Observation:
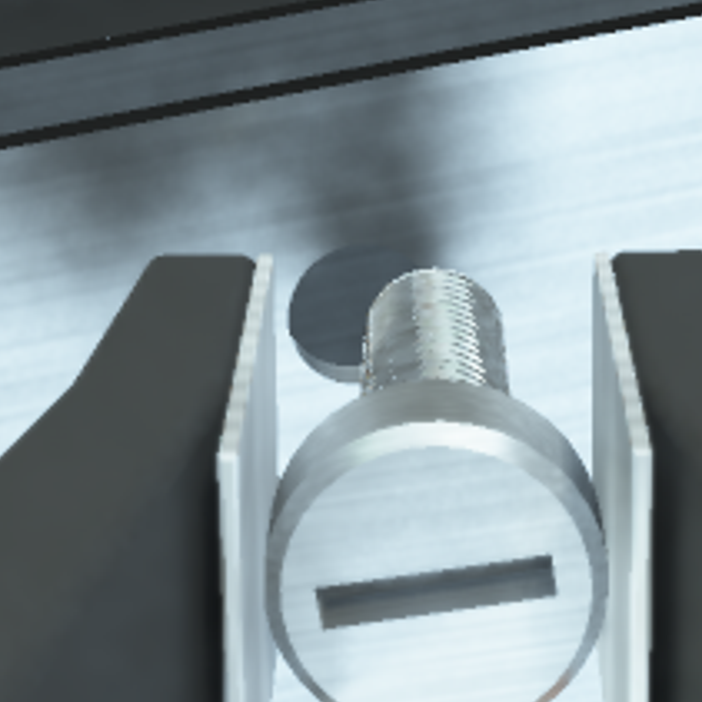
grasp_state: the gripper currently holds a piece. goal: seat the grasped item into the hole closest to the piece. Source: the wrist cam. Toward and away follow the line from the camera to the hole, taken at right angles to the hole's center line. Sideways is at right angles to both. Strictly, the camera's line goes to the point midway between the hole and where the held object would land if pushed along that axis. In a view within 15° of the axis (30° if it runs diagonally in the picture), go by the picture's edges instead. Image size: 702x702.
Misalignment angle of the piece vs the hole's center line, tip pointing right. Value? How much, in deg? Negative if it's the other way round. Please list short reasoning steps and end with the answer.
Tip at (434,332)
30 mm back along its center line: (435,501)
If it were straight, that would be at (521,495)
The difference has a component of 80.0 px left
At about 16.98 px/mm, that's 80.0 / 16.98 = 4.7 mm
Its tail end leans asin(4.7 / 30) = 9° that way, so its tip points right
=> 9

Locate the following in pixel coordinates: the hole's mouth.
(361,314)

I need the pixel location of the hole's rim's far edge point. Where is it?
(392,376)

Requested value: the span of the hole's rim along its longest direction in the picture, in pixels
148 px

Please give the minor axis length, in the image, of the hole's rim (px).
138 px

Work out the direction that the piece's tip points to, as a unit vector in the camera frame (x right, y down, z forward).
[-0.01, -0.24, 0.97]

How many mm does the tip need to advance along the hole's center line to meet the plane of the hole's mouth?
8.1 mm

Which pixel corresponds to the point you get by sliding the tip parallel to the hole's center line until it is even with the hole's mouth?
(414,297)

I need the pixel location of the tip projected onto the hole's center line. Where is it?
(378,351)
